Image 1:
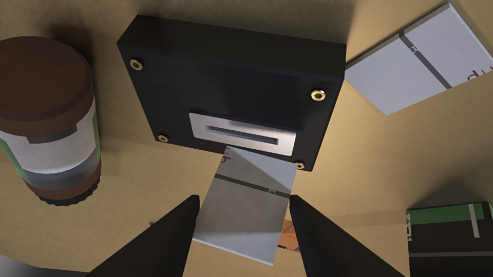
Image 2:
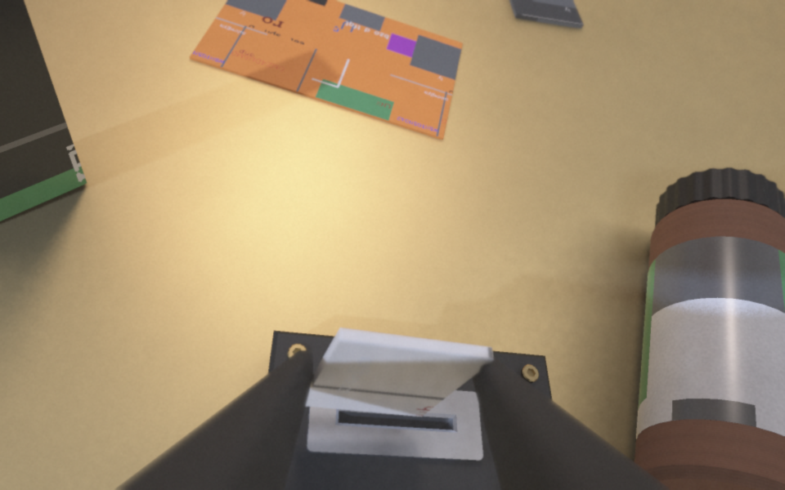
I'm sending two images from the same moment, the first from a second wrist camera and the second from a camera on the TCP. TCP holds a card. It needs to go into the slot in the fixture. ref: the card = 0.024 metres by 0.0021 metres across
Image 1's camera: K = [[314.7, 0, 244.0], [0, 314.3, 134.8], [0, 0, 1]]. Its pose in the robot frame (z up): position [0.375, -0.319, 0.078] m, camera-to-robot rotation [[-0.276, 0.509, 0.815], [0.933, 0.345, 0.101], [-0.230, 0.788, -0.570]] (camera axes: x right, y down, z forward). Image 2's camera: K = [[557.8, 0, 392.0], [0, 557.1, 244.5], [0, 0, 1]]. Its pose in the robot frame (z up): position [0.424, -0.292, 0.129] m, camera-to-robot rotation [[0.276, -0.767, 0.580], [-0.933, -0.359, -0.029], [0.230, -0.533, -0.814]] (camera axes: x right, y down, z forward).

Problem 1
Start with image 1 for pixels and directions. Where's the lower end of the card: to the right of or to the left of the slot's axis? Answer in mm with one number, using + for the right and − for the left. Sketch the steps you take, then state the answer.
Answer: Leading end at (261, 156), slot at (241, 135)
Gap along the axis ≈ 6.7 mm
Pushed straight in, it lands at (265, 140)
Its miss has a component of 24.8 px to the right
Scale that way ≈ 2.92 px/mm
Offset = 24.8 / 2.92 = 8.5 mm
Answer: +8.5
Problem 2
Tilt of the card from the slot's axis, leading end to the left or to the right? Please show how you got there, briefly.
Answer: Leading end at (261, 156)
30 mm back along its center line: (232, 244)
If it were straight, that would be at (240, 246)
The difference has a component of 8.2 px to the left
At about 3.65 px/mm, that's 8.2 / 3.65 = 2.2 mm
Its rear end leans asin(2.2 / 30) = 4° that way, so its leading end points to the right
Answer: Right
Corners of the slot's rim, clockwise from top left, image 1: (207, 126), (276, 139), (276, 143), (207, 130)
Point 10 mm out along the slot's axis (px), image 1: (234, 159)
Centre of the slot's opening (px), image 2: (397, 419)
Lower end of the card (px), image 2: (363, 406)
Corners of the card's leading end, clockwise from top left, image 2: (301, 394), (421, 406), (421, 416), (300, 406)
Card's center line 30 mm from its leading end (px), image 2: (415, 348)
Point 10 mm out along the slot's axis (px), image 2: (410, 405)
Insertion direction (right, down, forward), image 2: [-0.23, 0.53, 0.81]
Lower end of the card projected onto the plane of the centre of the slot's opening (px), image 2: (356, 415)
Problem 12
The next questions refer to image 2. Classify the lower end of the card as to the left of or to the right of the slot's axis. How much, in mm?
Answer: Left, 8.5 mm
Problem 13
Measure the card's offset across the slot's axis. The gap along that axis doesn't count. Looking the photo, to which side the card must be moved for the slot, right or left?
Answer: Right
